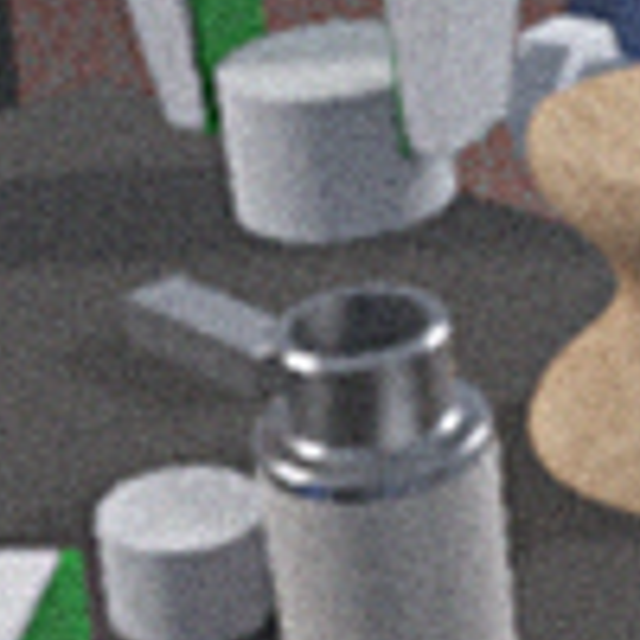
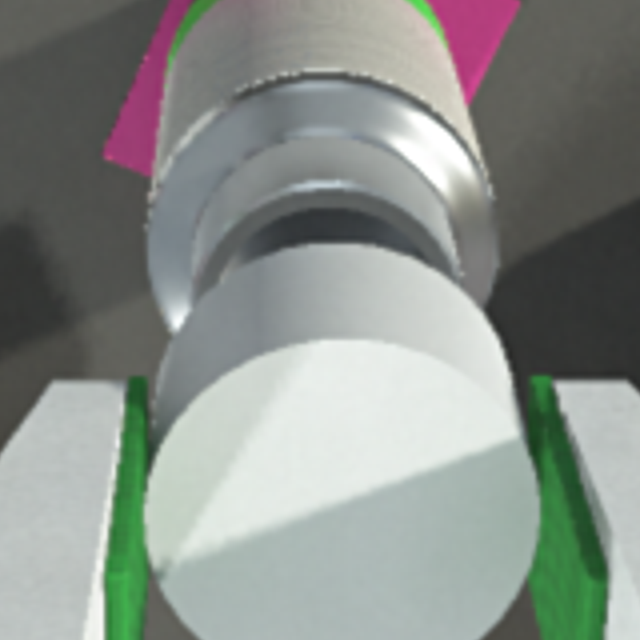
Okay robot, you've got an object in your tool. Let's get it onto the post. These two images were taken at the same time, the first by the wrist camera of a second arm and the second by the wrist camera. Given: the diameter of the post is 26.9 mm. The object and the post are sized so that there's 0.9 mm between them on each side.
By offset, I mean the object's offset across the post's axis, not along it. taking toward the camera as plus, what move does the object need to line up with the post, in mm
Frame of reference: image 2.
+0.6 mm

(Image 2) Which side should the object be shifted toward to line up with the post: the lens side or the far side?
the lens side

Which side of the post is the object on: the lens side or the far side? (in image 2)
the far side
